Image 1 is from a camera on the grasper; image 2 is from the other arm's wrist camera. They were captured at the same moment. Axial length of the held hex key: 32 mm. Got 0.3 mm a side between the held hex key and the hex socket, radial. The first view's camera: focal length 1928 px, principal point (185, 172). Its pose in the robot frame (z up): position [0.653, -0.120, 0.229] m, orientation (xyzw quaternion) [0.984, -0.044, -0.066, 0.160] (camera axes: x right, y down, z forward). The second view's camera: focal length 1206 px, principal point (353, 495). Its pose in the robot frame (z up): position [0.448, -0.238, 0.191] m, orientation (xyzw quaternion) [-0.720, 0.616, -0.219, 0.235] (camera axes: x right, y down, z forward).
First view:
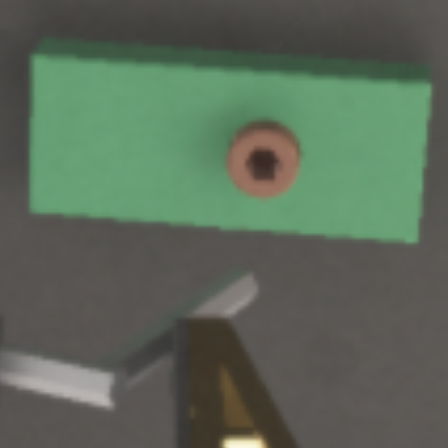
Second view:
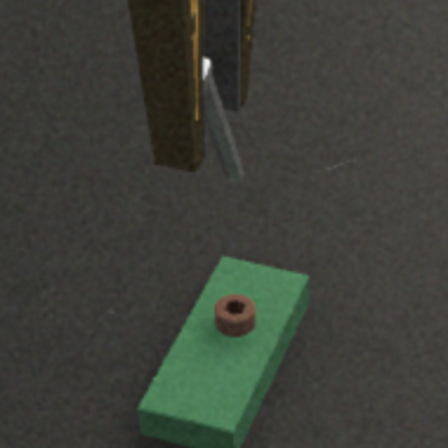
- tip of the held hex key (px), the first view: (242, 284)
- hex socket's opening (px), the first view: (262, 165)
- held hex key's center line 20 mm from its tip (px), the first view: (152, 347)
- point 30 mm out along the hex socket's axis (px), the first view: (239, 255)
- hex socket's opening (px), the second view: (234, 306)
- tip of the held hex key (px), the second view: (235, 176)
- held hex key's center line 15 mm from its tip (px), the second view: (218, 127)
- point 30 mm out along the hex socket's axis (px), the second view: (226, 191)
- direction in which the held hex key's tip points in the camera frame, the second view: [0.11, 0.32, 0.94]
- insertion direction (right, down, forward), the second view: [-0.03, 0.61, 0.79]
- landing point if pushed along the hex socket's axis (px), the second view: (243, 306)
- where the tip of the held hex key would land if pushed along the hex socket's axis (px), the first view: (267, 179)
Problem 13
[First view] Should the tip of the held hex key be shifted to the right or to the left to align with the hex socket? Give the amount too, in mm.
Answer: 1.1 mm left
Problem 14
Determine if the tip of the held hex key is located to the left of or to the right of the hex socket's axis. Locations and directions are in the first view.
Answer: right
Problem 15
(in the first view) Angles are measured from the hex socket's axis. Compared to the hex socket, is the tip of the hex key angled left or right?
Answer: Right.
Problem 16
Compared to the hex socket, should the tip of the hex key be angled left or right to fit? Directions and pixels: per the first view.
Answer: Left.
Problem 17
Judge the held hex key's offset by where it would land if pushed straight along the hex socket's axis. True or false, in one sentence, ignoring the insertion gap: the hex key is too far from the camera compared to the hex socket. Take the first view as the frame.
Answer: True, it is too far from the camera.
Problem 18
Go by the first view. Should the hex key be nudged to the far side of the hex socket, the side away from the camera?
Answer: No
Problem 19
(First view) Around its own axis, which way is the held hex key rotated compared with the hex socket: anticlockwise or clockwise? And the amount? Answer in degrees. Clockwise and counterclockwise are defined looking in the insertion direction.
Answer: Unclear from this view: somewhere between 26° clockwise and 8° anticlockwise. I'd look again from closer, or from another side.
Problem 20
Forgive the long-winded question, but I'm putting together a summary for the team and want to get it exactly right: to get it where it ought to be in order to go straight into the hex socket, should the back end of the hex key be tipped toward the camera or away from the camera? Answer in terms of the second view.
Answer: Away
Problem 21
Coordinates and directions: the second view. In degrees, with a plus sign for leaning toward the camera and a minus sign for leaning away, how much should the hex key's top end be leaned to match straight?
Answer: -18°
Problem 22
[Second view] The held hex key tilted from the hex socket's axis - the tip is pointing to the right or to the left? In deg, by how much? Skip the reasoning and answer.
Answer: 9° right
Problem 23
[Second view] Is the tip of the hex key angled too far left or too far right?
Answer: Too far right
